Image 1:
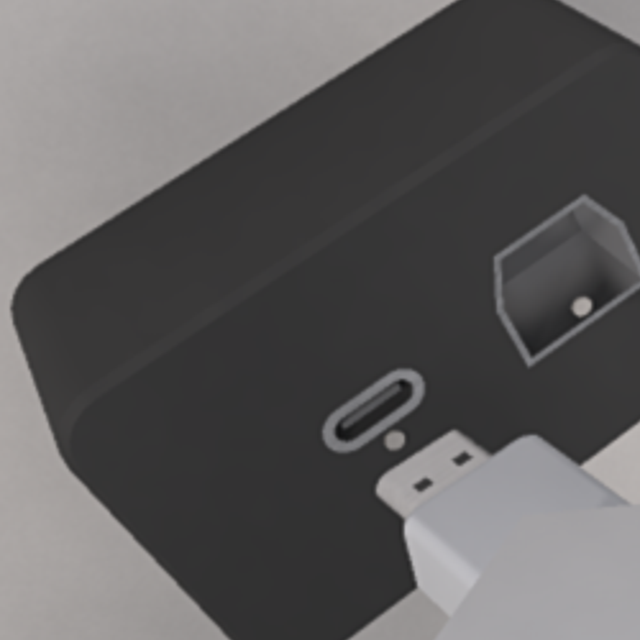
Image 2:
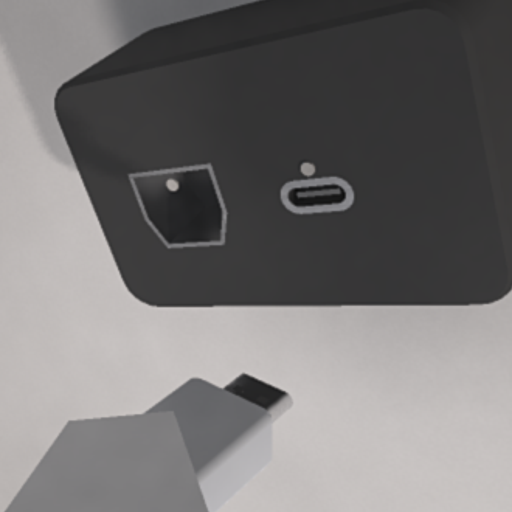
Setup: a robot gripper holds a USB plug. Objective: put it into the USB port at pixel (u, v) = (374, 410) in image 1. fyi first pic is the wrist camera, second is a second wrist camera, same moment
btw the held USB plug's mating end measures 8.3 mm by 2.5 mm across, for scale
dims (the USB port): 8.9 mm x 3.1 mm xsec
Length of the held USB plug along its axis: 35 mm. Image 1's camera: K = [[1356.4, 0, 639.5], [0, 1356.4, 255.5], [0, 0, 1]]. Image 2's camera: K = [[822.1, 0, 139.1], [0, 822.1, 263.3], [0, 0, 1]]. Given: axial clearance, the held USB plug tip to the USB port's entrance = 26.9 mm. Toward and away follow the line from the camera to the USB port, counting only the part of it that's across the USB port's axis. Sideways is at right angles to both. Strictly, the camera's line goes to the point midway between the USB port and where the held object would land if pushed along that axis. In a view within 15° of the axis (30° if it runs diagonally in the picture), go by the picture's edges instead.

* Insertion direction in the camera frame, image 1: [-0.51, -0.40, 0.76]

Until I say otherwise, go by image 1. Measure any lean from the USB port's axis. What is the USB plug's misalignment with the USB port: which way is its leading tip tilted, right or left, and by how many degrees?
Left, 10 degrees

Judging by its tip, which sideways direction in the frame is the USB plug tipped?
Left
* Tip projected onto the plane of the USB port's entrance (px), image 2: [338, 278]

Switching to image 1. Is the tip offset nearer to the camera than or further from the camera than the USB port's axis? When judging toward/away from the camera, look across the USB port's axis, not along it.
Nearer

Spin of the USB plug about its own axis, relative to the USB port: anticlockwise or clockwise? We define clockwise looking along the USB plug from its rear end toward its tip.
Clockwise

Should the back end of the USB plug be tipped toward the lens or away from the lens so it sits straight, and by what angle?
Toward the lens, 8°
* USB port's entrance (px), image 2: [316, 195]
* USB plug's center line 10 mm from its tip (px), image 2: [217, 429]
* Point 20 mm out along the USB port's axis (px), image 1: [456, 522]
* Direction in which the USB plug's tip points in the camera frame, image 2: [0.69, -0.39, 0.61]
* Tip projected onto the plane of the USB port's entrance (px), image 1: [307, 311]
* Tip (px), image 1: [419, 462]
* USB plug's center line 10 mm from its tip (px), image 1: [500, 528]
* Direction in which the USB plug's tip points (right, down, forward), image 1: [-0.69, -0.38, 0.62]

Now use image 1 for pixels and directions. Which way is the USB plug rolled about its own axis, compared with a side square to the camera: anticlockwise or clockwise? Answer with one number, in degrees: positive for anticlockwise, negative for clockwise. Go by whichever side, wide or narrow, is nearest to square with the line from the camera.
-26
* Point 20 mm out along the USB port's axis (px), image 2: [259, 267]
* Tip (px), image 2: [266, 389]

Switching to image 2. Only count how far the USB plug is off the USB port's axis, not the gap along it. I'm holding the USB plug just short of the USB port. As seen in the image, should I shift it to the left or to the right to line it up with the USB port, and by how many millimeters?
To the left, 9.5 mm

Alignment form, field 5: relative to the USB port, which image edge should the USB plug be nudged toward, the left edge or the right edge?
Left edge

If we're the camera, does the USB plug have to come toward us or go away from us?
toward us

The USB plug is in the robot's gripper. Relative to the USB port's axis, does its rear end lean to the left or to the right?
Left
